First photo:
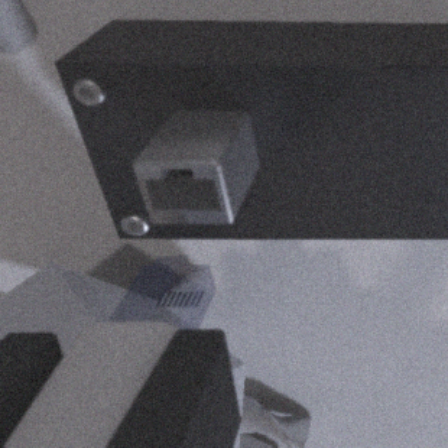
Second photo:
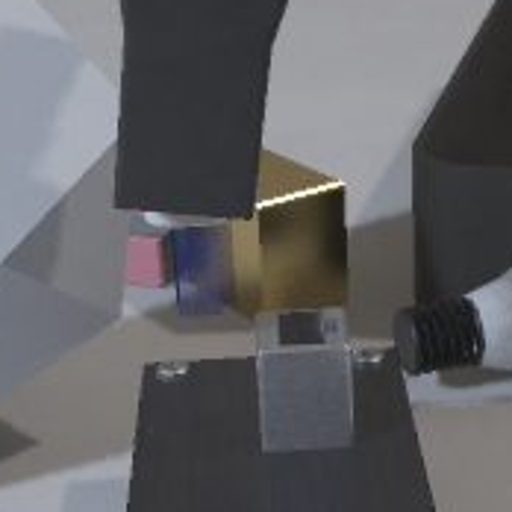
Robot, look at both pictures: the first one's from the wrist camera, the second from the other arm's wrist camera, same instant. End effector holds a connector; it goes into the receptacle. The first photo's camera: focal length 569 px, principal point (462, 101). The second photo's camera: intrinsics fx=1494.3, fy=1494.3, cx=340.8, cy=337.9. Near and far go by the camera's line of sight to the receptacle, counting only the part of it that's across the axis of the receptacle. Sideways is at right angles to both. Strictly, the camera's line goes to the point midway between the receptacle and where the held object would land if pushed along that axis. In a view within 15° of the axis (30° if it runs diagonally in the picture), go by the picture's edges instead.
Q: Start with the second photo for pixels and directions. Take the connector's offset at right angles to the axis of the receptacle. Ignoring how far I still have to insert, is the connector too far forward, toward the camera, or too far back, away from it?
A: It's too far back.

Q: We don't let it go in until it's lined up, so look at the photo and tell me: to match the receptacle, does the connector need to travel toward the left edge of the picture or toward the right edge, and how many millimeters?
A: Toward the right edge, 15.0 mm

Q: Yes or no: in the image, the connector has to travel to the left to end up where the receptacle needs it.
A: No
